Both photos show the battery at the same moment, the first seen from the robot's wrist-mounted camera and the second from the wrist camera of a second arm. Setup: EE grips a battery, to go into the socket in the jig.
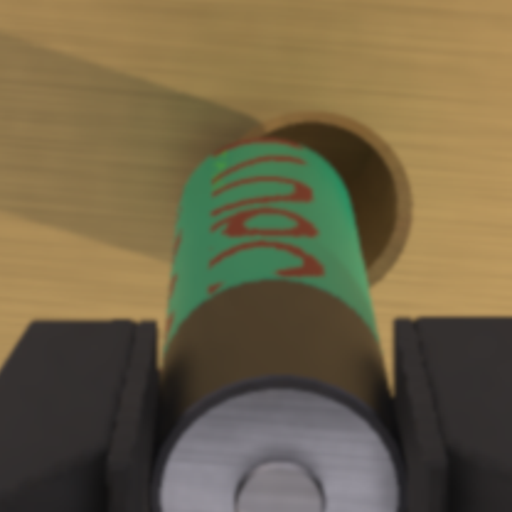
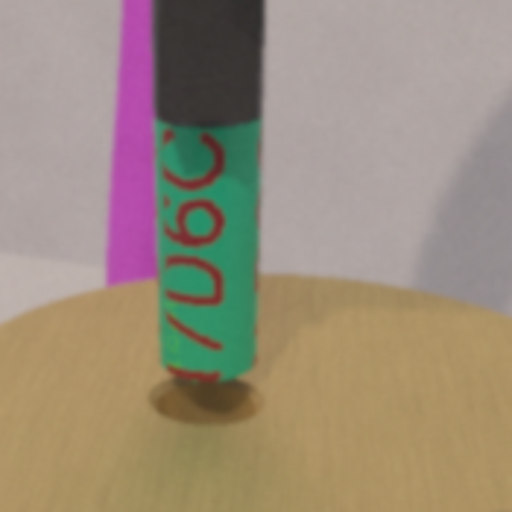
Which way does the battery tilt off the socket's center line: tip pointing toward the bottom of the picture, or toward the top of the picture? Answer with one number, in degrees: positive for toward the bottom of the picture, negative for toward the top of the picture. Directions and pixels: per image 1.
-2
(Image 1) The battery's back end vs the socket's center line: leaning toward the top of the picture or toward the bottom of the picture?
down
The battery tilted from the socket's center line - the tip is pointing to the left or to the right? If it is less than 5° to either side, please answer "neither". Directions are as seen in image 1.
neither
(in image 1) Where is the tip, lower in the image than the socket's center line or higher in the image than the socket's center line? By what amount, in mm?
0 mm
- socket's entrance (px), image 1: (310, 210)
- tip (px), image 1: (264, 222)
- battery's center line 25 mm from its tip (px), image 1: (268, 303)
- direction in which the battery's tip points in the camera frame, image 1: [0.01, -0.33, 0.94]
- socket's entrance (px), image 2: (206, 398)
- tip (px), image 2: (208, 361)
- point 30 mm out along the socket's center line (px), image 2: (212, 239)
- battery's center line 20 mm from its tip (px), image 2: (208, 257)
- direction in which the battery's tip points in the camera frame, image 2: [0.01, 0.85, 0.53]
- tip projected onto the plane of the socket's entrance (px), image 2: (207, 387)
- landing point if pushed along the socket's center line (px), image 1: (264, 209)
